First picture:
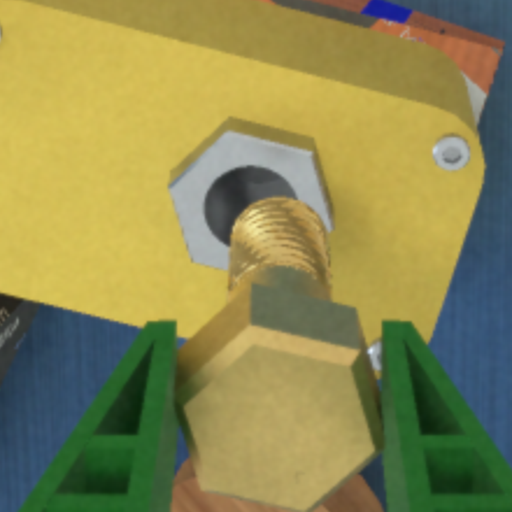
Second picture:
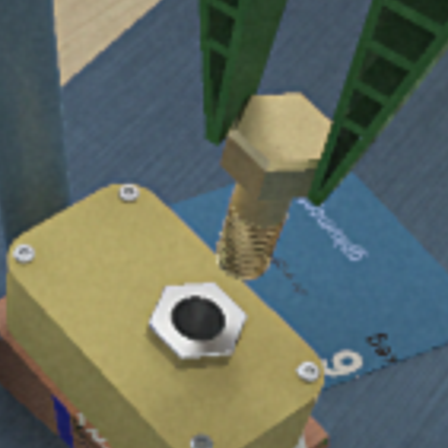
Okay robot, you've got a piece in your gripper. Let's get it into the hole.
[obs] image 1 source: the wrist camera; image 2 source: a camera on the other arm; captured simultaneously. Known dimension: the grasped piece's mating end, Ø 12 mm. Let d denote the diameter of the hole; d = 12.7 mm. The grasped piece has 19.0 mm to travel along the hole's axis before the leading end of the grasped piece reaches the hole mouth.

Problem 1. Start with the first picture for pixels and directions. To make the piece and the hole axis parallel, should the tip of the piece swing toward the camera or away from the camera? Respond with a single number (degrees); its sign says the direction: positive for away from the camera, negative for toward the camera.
-1
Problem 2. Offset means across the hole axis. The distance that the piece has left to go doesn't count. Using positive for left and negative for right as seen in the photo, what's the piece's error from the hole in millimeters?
-3.8 mm
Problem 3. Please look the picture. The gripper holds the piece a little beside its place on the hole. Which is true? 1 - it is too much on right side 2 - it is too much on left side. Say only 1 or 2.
1
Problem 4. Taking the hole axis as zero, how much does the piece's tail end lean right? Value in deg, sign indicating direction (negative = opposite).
1
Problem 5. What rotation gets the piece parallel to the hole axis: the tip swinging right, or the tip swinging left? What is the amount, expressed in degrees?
Right, 1°
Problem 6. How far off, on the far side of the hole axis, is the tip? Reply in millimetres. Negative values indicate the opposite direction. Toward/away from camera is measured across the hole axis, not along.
-5.9
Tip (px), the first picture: (279, 239)
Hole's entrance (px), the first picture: (251, 209)
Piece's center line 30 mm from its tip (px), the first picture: (279, 374)
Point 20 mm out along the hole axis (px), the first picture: (244, 284)
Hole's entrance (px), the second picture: (197, 318)
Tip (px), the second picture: (241, 259)
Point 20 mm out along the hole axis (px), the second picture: (211, 263)
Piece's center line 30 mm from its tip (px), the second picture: (273, 162)
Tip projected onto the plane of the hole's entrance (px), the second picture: (227, 312)
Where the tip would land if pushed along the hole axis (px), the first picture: (283, 171)
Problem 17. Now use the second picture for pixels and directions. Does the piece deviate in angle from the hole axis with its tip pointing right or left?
Left
